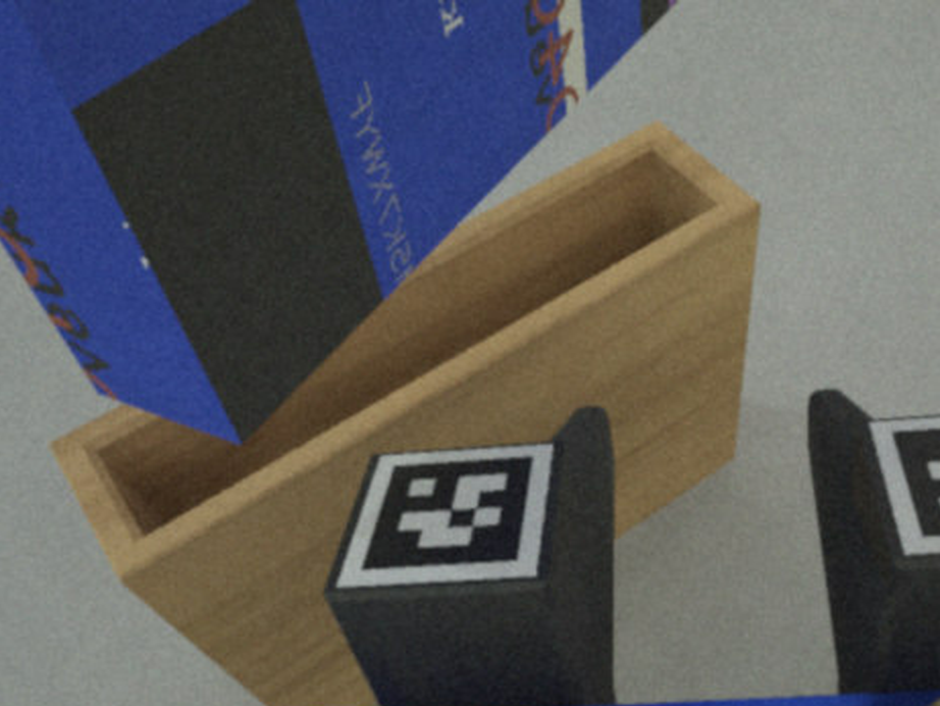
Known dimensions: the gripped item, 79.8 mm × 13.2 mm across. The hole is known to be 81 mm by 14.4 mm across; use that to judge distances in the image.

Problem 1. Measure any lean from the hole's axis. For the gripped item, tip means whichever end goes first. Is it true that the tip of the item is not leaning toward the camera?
No
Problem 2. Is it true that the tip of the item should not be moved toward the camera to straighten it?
Yes
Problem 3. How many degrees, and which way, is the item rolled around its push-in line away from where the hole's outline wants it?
29° counterclockwise.
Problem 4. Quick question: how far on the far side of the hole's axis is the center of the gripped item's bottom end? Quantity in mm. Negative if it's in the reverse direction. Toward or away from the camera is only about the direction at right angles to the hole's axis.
-6.8
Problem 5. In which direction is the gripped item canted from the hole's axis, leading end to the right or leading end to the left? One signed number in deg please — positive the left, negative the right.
3
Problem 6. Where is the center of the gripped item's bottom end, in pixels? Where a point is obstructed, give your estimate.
(464, 147)
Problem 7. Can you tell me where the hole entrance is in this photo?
(429, 313)
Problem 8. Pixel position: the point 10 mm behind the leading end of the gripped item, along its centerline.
(444, 40)
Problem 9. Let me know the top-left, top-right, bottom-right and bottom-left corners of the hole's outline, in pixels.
(91, 446), (652, 143), (719, 199), (139, 533)
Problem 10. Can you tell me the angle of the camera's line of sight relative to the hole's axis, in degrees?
44 degrees
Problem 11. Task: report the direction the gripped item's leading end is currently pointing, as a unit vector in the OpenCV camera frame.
[0.03, 0.65, 0.76]
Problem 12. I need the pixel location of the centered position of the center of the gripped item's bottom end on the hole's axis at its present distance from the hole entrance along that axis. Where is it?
(366, 122)
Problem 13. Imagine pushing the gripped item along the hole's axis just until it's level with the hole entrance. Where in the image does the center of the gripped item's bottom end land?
(507, 337)
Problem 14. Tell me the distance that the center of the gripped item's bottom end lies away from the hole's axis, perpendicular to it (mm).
10.8 mm
